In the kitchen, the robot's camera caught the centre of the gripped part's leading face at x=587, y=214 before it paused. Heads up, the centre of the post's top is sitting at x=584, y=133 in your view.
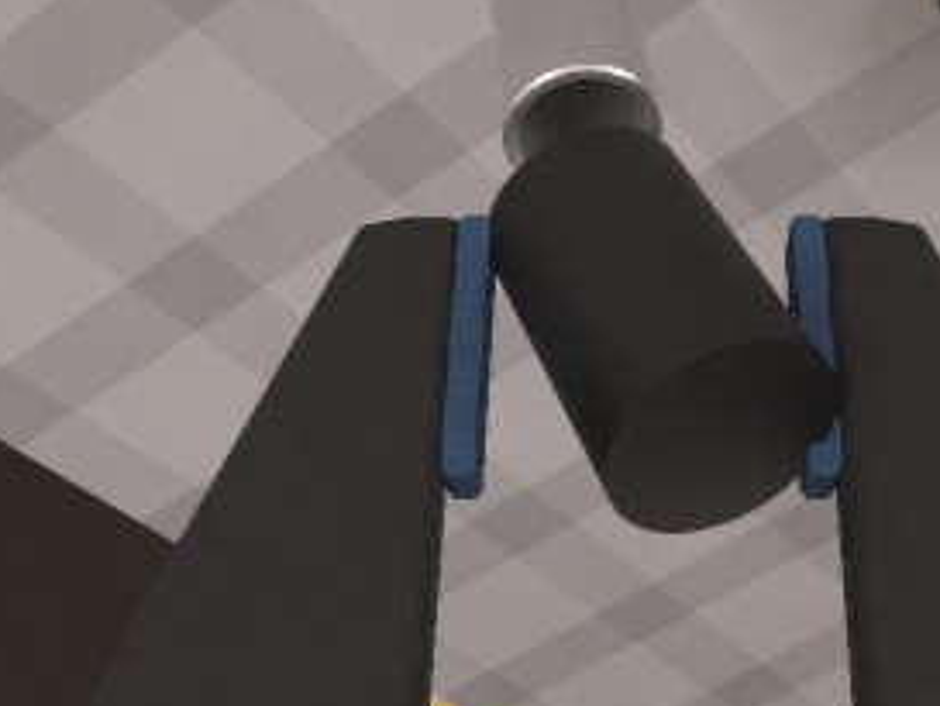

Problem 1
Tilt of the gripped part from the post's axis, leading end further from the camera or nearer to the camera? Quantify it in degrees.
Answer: 1° further

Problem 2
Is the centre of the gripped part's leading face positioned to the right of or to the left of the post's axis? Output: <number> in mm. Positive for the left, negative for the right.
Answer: 0.8

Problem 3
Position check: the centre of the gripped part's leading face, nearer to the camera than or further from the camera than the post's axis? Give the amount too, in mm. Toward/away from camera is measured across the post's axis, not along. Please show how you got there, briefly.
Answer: Leading end at x=587, y=214, post at x=584, y=133
Gap along the axis ≈ 5.4 mm
Pushed straight on, it lands at x=579, y=166
Its miss has a component of 31.4 px further from the camera
Scale that way ≈ 10.68 px/mm
Offset = 31.4 / 10.68 = 2.9 mm
Final answer: 2.9 mm further

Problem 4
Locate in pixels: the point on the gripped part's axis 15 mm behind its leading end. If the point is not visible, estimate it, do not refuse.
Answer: x=671, y=352

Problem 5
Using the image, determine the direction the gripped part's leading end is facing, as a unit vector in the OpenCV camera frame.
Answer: [-0.38, -0.53, 0.76]

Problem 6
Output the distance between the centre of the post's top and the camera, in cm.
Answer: 10.4 cm

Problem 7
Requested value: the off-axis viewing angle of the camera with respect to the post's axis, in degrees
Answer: 38

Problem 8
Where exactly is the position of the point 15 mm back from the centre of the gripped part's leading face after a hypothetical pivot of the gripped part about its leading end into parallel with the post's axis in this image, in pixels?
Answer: x=613, y=371
